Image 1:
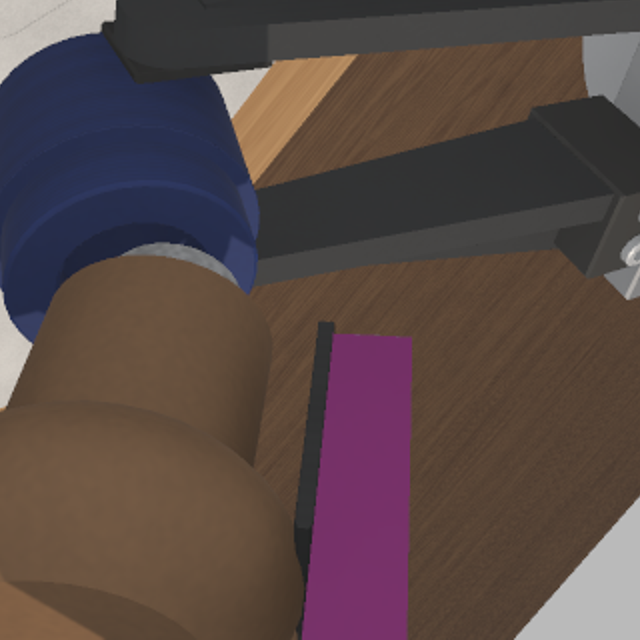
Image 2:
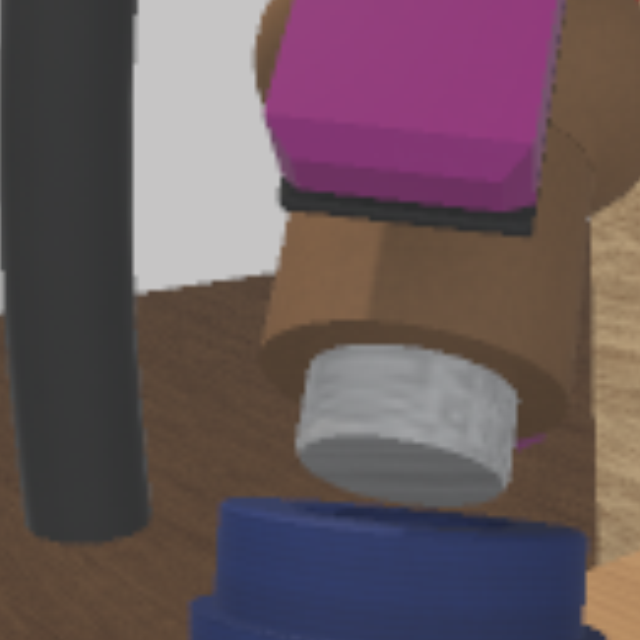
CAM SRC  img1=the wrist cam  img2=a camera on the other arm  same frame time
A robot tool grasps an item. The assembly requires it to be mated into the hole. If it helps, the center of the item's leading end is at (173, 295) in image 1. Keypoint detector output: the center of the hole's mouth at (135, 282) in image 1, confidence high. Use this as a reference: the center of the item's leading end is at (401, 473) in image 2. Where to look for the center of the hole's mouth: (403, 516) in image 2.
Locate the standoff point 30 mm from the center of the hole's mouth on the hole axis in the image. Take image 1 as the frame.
(186, 569)
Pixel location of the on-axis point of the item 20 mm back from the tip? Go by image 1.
(119, 479)
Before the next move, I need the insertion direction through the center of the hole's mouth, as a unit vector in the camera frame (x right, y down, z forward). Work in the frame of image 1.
[-0.31, -0.57, 0.76]
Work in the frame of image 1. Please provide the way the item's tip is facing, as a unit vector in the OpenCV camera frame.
[0.03, -0.57, 0.82]
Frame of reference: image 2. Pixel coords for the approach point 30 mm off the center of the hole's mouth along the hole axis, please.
(445, 48)
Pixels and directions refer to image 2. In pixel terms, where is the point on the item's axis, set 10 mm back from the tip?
(422, 323)
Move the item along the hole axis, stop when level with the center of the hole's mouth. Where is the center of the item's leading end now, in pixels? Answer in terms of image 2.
(398, 518)
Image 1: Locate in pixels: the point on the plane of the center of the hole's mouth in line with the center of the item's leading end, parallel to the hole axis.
(169, 275)
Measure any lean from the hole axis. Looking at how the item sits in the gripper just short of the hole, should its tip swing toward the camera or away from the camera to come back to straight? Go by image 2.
Its tip should swing 19° away from the camera.
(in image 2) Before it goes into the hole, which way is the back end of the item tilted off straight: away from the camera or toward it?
The back end is tilted 19° away from the camera.
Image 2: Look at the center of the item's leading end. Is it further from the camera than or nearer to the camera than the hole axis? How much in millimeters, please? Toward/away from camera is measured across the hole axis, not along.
3.1 mm nearer
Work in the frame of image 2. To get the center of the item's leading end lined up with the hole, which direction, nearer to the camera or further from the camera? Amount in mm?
3.1 mm further
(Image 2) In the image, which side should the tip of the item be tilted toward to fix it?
Right
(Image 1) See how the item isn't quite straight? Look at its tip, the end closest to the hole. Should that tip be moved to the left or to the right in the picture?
Left
